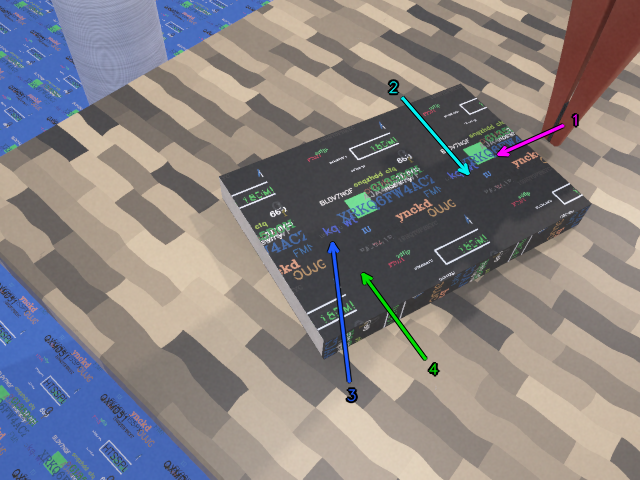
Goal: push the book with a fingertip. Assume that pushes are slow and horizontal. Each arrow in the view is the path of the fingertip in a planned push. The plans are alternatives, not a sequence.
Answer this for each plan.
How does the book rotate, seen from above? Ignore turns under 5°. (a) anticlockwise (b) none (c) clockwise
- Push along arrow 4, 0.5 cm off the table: c
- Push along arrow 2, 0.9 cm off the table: c
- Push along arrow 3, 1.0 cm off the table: c
